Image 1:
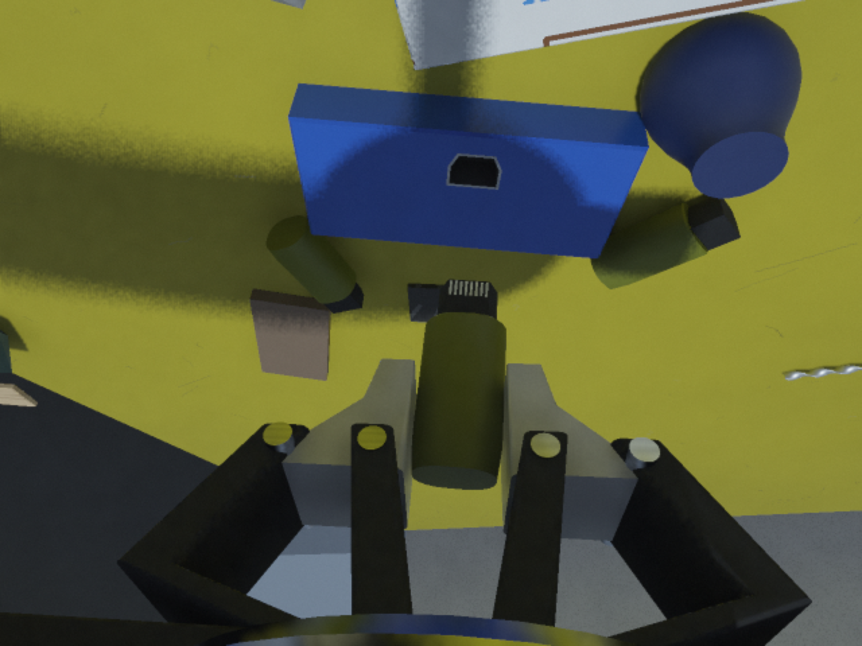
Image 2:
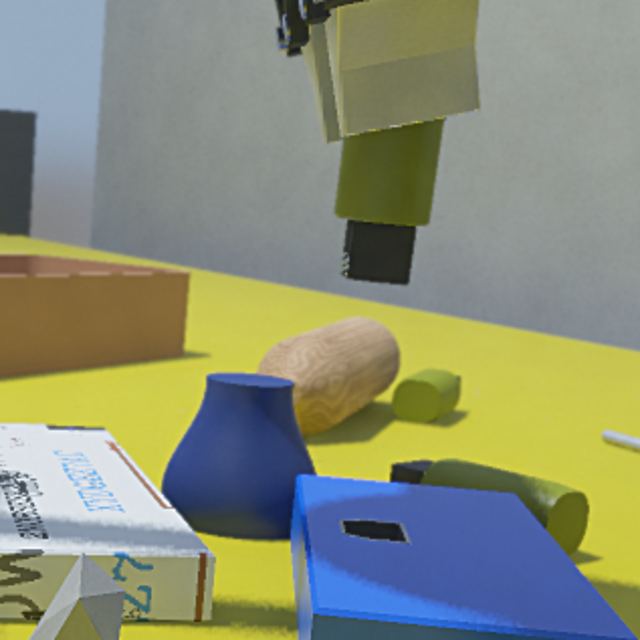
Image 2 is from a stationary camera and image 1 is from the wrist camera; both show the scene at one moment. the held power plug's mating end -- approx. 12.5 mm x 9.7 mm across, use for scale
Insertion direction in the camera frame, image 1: [0.07, -0.84, 0.53]
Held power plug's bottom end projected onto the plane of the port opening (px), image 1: (475, 157)
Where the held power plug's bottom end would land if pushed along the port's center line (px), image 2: (346, 527)
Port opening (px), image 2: (373, 530)
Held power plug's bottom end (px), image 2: (372, 279)
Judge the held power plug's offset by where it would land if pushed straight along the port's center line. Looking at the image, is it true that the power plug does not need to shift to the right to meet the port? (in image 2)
No
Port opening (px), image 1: (474, 171)
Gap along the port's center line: 42 mm
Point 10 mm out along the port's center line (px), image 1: (473, 199)
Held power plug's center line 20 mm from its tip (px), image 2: (389, 156)
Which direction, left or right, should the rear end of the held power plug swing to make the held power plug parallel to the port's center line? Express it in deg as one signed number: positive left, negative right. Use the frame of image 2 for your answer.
2
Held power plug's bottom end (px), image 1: (468, 292)
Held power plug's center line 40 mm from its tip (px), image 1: (454, 474)
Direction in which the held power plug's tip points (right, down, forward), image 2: [-0.09, 0.97, 0.22]
